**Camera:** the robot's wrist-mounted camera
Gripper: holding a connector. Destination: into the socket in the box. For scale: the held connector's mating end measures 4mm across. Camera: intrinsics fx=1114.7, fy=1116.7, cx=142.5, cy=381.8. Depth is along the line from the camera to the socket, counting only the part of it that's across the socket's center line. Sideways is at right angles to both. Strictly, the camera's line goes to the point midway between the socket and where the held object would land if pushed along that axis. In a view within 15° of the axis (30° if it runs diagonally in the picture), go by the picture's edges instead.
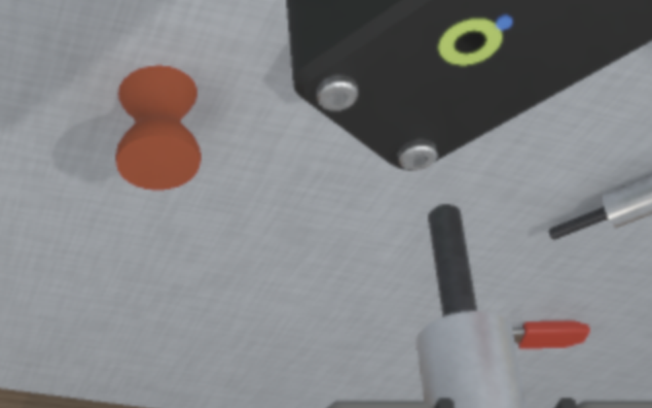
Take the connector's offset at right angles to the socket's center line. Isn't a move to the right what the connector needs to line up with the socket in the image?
Yes
